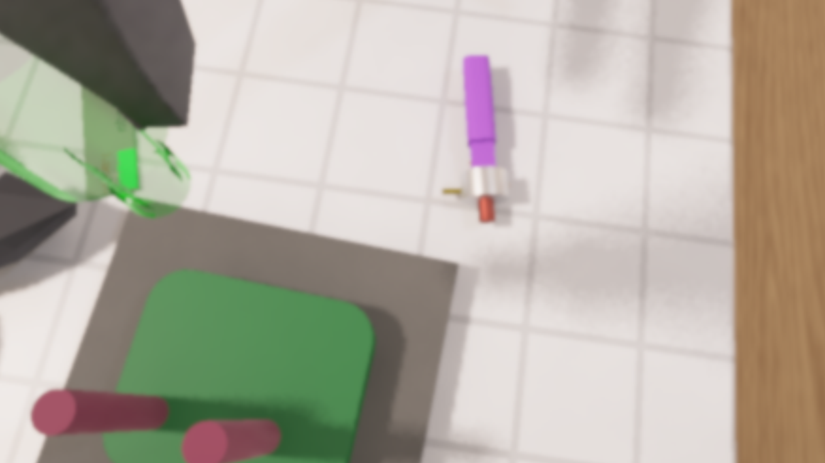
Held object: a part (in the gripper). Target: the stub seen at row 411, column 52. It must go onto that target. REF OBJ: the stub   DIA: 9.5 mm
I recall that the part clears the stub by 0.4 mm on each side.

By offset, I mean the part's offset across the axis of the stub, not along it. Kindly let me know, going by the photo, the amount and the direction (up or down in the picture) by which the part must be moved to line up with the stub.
Down, 49.3 mm
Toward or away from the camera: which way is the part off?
Toward the camera
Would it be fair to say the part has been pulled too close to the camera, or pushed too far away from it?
pulled
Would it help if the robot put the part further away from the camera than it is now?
Yes
